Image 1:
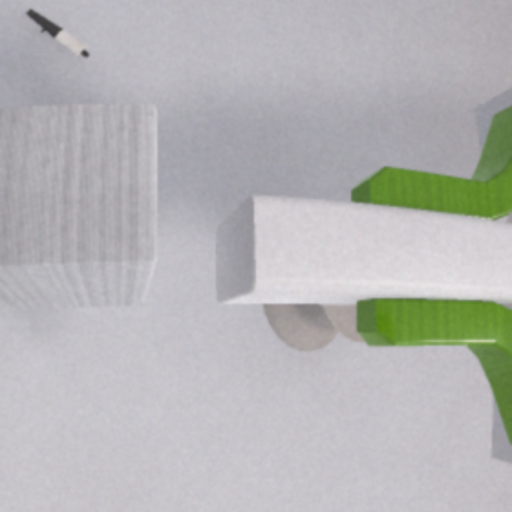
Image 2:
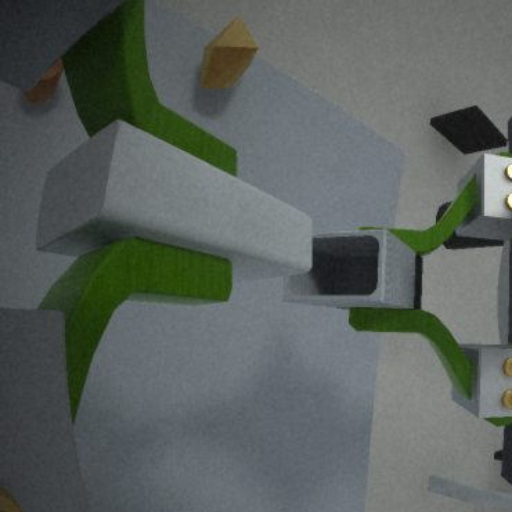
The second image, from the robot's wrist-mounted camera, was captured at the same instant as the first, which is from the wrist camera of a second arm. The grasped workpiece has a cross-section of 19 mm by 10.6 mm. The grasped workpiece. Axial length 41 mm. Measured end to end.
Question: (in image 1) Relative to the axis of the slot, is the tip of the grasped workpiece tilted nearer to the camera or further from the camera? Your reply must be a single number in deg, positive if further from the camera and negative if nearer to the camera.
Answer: -1

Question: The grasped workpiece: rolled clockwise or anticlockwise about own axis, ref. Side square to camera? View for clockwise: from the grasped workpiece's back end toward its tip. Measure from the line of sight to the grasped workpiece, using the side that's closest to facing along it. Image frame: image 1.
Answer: clockwise

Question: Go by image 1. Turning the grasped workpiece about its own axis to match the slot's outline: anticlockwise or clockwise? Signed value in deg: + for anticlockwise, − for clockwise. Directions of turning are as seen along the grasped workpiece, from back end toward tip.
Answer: -5

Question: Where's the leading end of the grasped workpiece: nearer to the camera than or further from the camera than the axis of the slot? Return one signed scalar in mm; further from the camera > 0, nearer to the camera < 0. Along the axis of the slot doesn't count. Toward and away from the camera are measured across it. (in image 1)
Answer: 7.3

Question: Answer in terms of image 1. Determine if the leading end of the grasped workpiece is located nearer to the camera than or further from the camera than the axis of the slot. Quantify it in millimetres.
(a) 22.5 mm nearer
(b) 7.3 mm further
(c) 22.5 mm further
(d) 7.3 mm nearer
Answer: b

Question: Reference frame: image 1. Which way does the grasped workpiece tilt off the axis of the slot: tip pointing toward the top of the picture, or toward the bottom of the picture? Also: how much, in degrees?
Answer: 0°
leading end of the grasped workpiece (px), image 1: [231, 255]
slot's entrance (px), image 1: [148, 220]
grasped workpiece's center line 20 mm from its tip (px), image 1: [379, 260]
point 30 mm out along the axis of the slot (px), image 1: [407, 230]
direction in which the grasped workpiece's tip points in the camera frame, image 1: [-0.97, 0.04, -0.26]
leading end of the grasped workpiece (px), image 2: [268, 250]
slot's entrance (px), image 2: [330, 266]
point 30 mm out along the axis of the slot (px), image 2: [235, 233]
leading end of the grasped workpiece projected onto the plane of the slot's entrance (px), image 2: [296, 259]
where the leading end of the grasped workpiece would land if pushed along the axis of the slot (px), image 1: [144, 255]
